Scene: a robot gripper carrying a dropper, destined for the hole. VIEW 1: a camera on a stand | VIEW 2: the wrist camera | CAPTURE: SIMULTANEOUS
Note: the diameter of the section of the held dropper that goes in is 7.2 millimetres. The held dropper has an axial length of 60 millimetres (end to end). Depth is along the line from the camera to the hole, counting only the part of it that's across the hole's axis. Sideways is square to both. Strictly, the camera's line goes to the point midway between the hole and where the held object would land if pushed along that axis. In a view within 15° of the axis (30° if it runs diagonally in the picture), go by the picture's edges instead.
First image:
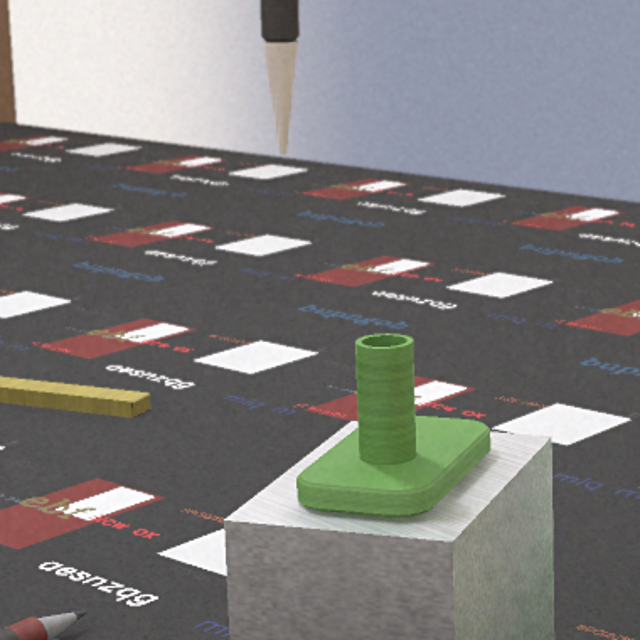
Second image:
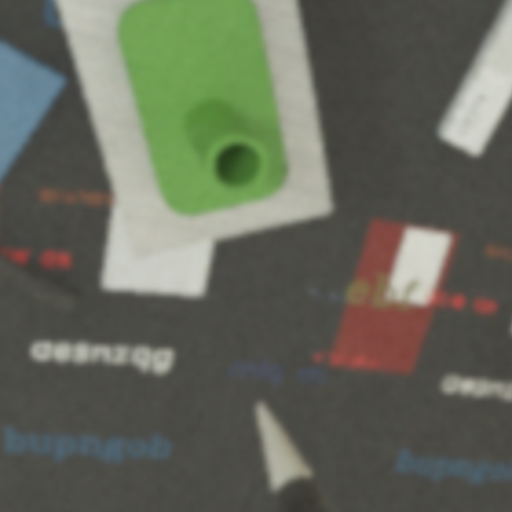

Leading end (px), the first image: [283, 154]
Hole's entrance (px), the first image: [384, 341]
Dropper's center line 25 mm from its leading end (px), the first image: [280, 35]
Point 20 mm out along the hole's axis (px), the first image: [381, 253]
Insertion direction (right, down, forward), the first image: [0.02, 0.98, 0.21]
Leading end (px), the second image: [260, 407]
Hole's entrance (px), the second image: [237, 165]
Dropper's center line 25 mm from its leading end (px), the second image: [297, 495]
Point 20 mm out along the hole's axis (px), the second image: [260, 202]
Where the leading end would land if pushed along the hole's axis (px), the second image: [212, 287]
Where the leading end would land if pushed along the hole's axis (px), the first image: [291, 369]
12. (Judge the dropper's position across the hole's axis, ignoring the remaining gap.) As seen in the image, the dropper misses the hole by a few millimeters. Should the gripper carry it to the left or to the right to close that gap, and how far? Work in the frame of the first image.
To the right, 20.3 mm
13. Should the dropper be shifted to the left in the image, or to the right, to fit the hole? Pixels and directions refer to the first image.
It should be shifted to the right.
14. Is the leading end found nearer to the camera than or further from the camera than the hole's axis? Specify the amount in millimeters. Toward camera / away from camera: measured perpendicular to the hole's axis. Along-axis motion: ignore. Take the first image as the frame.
Nearer, 21.1 mm
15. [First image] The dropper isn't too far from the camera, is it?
No, it isn't.
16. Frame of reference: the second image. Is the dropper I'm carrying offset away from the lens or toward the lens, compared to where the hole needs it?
It's offset away from the lens.
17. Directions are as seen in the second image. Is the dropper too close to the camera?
No.
